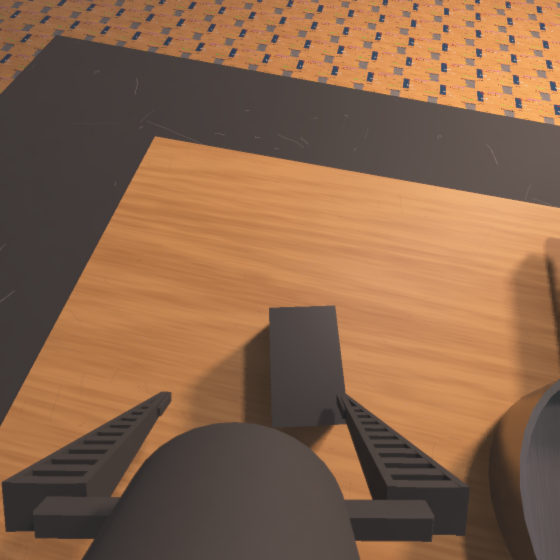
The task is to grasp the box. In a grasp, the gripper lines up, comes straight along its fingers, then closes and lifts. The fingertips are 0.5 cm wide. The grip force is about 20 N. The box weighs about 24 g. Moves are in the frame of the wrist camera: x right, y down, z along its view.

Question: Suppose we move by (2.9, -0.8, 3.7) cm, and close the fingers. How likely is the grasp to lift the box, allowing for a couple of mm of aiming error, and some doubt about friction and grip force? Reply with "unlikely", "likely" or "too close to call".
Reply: likely

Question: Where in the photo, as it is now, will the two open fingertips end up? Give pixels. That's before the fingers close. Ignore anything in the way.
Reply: (238, 361) and (370, 363)

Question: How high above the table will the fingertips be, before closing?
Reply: 1.6 cm

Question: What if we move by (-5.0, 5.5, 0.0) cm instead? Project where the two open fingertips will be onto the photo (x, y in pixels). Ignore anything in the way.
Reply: (73, 503) and (238, 505)

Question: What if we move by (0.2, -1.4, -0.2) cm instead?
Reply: (173, 369) and (340, 372)

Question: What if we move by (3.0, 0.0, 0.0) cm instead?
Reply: (231, 396) and (395, 398)

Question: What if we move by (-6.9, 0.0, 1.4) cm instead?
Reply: (57, 386) and (209, 388)
